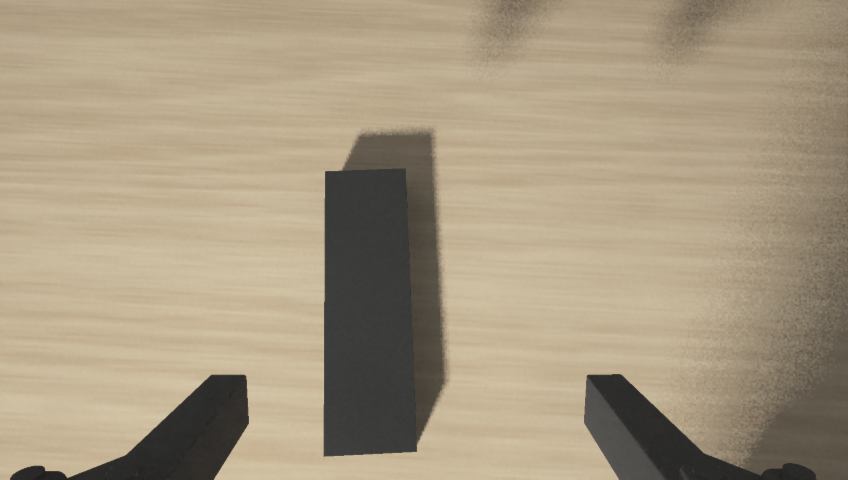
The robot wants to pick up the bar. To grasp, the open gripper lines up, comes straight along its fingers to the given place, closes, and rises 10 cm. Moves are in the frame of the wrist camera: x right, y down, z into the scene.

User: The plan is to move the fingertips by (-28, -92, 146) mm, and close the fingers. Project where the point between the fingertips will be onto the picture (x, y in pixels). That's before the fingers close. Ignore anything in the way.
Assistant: (367, 143)

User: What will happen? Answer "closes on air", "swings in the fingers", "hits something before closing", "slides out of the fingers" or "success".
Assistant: closes on air

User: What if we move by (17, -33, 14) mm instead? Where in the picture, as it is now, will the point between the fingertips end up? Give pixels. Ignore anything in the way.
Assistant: (478, 265)

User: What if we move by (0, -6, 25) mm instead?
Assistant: (418, 354)

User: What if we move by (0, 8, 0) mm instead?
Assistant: (417, 432)

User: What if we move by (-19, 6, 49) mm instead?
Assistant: (365, 372)
